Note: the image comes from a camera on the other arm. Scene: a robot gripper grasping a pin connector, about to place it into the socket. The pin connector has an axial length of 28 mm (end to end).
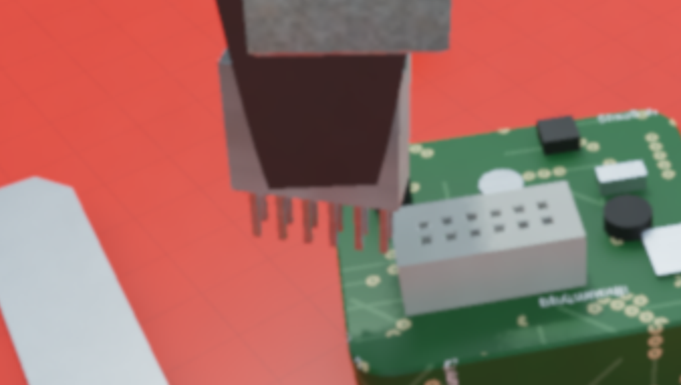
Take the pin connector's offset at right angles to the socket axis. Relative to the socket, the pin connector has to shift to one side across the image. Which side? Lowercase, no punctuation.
right
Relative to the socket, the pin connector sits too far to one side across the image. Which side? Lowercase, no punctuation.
left
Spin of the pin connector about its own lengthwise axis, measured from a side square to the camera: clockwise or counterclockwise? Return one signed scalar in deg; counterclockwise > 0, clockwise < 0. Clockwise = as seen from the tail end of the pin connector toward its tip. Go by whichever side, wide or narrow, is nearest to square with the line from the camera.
-14.1
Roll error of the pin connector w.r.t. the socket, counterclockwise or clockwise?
Clockwise
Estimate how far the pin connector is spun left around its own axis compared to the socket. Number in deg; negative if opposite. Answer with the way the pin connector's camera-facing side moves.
16.3
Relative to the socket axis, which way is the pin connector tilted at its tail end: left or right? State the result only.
Right
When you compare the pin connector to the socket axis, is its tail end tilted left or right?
Right
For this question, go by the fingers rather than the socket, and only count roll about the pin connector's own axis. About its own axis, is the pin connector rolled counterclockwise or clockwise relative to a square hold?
Clockwise
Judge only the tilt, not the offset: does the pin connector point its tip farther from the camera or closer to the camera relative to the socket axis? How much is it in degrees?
1.0° closer
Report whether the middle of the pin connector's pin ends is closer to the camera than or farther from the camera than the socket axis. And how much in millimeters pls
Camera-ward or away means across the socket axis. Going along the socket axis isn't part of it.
1 mm closer
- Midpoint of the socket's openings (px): [485, 222]
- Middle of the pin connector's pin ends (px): [323, 235]
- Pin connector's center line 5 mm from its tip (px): [322, 206]
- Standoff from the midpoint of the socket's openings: 3 mm
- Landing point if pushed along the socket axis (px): [327, 252]
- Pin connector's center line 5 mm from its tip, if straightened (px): [317, 207]
